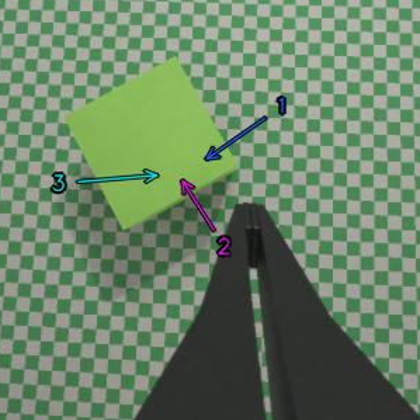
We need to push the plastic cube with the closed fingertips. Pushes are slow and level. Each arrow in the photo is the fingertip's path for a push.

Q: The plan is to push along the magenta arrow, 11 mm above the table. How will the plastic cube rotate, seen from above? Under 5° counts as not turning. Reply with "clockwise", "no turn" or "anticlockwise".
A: no turn
